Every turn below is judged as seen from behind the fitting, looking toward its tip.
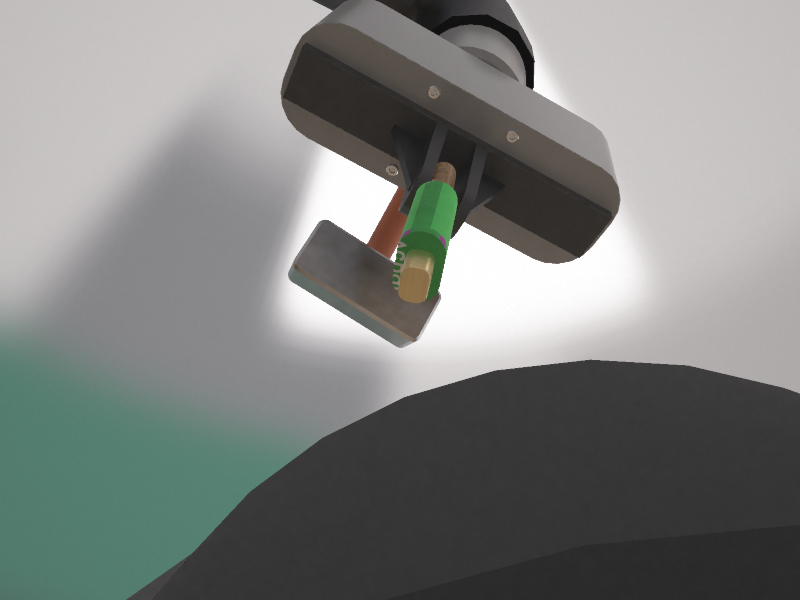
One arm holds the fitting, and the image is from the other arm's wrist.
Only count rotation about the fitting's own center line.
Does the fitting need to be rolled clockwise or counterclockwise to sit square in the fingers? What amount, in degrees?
19° counterclockwise
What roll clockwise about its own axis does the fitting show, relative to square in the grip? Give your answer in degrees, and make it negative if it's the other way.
+19
